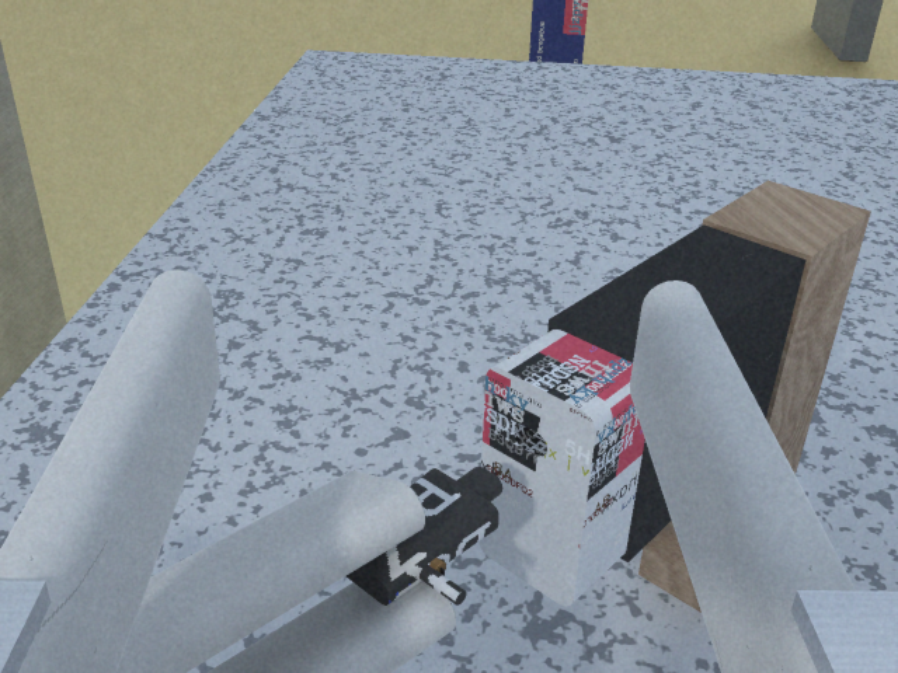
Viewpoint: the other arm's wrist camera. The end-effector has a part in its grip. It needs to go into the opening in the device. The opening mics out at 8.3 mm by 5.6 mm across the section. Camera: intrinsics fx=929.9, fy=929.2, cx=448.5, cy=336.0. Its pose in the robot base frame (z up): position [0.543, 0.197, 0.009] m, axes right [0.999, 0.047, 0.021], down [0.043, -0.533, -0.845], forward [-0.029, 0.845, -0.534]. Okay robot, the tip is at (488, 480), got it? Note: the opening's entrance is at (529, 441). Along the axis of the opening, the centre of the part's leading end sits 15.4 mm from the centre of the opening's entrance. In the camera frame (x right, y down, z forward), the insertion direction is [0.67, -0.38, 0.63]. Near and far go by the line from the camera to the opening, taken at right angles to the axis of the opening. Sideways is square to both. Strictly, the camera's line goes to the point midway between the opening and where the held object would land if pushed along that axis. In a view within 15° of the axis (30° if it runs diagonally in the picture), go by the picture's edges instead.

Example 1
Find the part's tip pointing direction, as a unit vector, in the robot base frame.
[0.64, 0.77, 0.00]

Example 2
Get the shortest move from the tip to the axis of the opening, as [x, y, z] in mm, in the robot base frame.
[-1.9, 1.5, -1.2]

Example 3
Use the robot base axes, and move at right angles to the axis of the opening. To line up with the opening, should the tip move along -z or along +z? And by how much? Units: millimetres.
-z, 1.2 mm

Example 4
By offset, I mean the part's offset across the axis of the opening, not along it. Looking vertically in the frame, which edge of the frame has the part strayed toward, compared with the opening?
The bottom edge

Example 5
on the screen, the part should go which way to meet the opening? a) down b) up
b

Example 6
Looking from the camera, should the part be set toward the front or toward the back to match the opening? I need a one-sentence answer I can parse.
It should be set toward the back.

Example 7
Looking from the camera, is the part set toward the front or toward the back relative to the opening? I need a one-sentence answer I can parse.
It is set toward the front.

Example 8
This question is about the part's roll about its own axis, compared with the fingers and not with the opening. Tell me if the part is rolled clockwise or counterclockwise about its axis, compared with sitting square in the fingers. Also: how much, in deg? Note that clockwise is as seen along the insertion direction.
Clockwise, 25 degrees
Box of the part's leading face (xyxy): [473, 465, 503, 494]
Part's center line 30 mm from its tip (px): (370, 567)
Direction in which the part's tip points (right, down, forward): [0.68, -0.38, 0.63]
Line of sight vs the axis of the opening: 50 degrees
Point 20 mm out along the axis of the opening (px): (462, 491)
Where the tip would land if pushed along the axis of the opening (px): (539, 442)
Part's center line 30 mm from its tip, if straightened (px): (370, 567)
